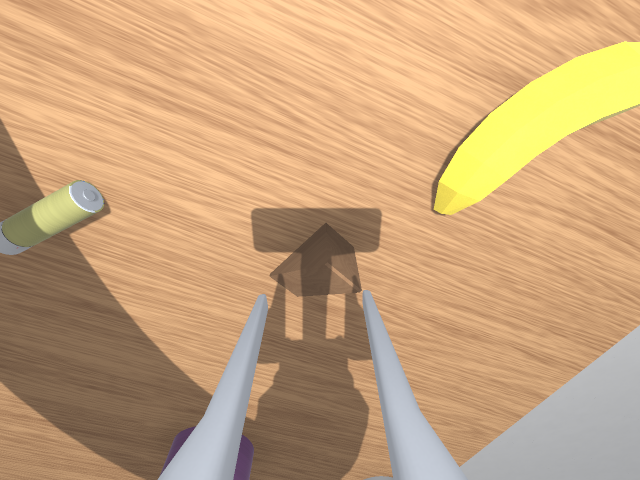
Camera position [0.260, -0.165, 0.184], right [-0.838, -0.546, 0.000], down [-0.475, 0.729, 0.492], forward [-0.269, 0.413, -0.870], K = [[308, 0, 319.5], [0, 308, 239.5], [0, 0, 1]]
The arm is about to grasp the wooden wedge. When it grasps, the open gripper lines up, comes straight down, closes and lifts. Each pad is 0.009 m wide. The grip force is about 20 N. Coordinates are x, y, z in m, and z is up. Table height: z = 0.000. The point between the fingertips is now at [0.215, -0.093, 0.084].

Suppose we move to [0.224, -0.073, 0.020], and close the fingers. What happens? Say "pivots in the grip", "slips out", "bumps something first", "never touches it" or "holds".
bumps something first
